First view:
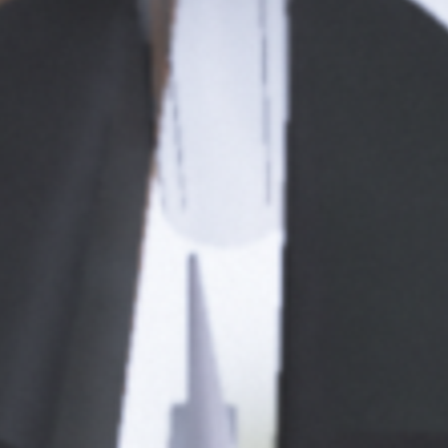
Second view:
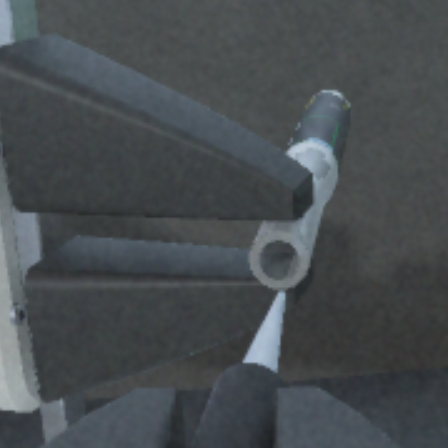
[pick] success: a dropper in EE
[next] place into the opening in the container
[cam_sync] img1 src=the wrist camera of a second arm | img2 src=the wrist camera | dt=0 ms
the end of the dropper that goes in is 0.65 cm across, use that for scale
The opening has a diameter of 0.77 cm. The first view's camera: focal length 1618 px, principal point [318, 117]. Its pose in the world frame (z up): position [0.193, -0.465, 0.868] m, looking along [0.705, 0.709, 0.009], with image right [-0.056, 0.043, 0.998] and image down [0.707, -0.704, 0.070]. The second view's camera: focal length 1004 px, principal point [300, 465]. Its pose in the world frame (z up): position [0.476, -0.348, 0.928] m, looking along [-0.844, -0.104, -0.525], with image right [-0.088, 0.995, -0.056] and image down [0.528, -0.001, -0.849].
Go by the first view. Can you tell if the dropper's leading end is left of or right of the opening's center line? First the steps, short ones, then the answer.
Tip at [192, 256], opening at [226, 199]
Gap along the axis ≈ 9.3 mm
Pushed straight in, it lands at [186, 187]
Its miss has a component of 38.4 px left
Scale that way ≈ 11.59 px/mm
Offset = 38.4 / 11.59 = 3.3 mm
Answer: left
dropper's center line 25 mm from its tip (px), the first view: [206, 414]
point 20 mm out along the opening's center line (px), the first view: [234, 340]
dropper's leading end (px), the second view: [281, 294]
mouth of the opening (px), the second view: [279, 260]
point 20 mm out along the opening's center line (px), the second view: [267, 295]
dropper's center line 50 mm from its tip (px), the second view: [245, 414]
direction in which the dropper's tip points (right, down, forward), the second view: [0.08, -0.48, 0.87]
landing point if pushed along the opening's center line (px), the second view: [286, 278]
